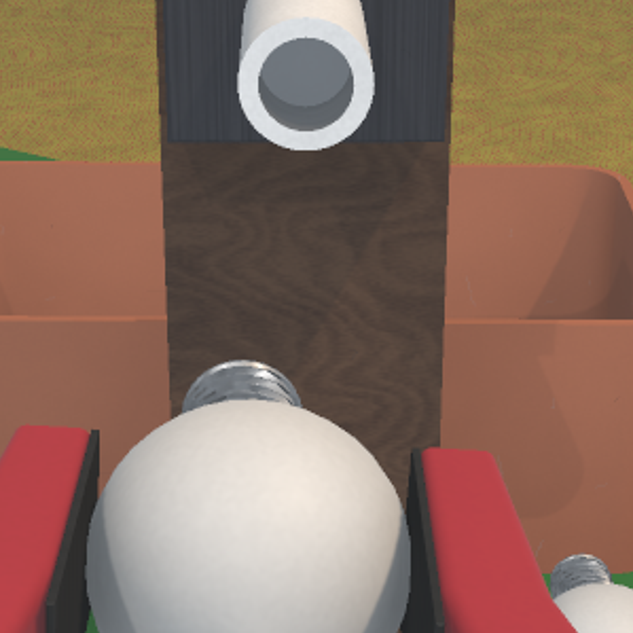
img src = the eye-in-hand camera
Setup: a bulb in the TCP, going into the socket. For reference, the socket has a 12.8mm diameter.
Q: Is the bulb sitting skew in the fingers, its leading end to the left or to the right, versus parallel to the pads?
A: left

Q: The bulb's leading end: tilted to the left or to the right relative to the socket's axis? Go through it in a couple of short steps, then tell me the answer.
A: Leading end at x=241, y=411
30 mm back along its center line: x=249, y=576
If it were straight, that would be at x=234, y=569
The difference has a component of 15.8 px to the right
At about 12.11 px/mm, that's 15.8 / 12.11 = 1.3 mm
Its rear end leans asin(1.3 / 30) = 2° that way, so its leading end points to the left
Answer: left

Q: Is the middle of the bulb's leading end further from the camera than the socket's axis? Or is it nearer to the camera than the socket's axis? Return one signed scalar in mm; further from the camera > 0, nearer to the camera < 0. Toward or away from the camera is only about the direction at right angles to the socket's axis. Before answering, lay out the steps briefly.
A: Leading end at x=241, y=411, socket at x=306, y=85
Gap along the axis ≈ 75.2 mm
Pushed straight in, it lands at x=253, y=170
Its miss has a component of 86.3 px further from the camera
Scale that way ≈ 7.2 px/mm
Offset = 86.3 / 7.2 = 12.0 mm
Answer: 12.0

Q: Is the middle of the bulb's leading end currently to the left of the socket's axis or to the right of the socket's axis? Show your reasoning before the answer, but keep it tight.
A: Leading end at x=241, y=411, socket at x=306, y=85
Gap along the axis ≈ 75.2 mm
Pushed straight in, it lands at x=253, y=170
Its miss has a component of 51.7 px to the left
Scale that way ≈ 7.44 px/mm
Offset = 51.7 / 7.44 = 6.9 mm
Answer: left
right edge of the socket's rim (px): x=353, y=85
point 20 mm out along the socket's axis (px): x=307, y=128
